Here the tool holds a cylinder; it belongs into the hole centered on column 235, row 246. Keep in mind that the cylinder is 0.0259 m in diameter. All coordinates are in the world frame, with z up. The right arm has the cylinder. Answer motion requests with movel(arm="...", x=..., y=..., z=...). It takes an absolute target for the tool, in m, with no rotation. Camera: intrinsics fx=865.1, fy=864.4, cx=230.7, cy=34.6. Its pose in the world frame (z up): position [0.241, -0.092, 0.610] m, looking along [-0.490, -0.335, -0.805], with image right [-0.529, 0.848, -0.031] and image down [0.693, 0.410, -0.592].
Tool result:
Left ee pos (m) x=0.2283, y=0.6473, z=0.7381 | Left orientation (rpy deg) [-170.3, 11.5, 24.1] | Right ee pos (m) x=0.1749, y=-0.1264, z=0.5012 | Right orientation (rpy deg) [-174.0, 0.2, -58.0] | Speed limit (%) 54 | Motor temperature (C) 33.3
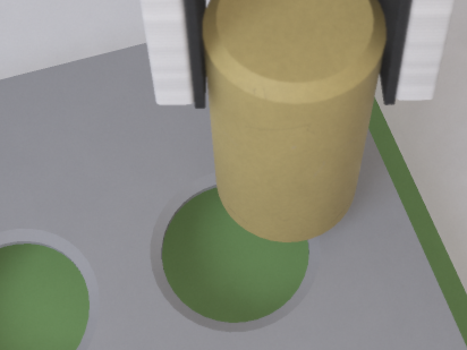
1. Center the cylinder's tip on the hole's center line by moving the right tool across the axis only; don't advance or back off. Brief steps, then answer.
Now at x=0.1749, y=-0.1264, z=0.5012
Move by x=0.0151, y=-0.0019, z=0.0000
x: 0.1749 + 0.0151 = 0.1900
y: -0.1264 - 0.0019 = -0.1283
z: 0.5012 + 0.0000 = 0.5012
Answer: movel(arm="right", x=0.1900, y=-0.1283, z=0.5012)
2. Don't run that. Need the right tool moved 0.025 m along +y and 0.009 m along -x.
movel(arm="right", x=0.1659, y=-0.1014, z=0.5012)
